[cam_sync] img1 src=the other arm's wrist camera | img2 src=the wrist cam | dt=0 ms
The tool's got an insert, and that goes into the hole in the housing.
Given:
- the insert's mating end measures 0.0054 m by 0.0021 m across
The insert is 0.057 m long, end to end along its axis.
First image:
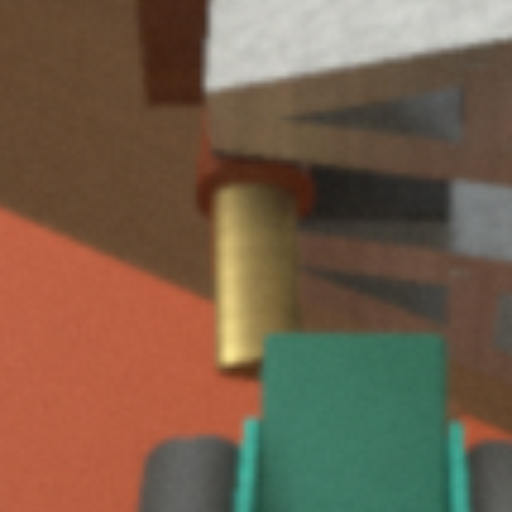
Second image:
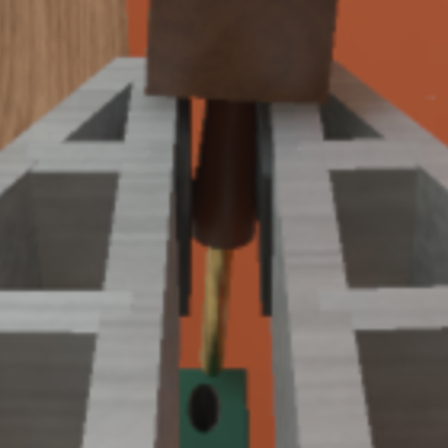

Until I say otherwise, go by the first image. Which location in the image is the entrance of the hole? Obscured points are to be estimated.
(354, 368)

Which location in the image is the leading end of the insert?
(259, 369)

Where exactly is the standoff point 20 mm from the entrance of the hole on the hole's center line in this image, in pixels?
(358, 119)

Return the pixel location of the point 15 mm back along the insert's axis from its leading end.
(254, 191)

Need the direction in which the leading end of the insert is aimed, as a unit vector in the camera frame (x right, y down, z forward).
[0.03, 0.83, -0.56]

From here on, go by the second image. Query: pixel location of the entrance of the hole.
(204, 407)

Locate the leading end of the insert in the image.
(212, 358)

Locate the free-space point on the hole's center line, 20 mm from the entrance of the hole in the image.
(199, 223)

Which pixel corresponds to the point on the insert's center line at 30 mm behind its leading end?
(234, 56)

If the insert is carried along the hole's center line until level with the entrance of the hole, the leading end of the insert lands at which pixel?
(212, 361)

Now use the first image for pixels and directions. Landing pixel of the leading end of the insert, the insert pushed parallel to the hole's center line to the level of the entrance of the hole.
(259, 373)

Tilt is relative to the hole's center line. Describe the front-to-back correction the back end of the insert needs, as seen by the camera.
Leaning toward the camera

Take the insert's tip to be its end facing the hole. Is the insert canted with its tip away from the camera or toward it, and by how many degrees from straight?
Tip toward the camera, 4°

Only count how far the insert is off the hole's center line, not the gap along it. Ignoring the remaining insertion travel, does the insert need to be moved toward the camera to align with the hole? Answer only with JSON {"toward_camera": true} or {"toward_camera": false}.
{"toward_camera": true}

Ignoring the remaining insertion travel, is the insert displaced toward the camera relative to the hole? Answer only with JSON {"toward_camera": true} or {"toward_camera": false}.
{"toward_camera": false}

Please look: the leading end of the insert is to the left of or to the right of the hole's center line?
left

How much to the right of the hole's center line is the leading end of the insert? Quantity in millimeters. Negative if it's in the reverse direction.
-5.8
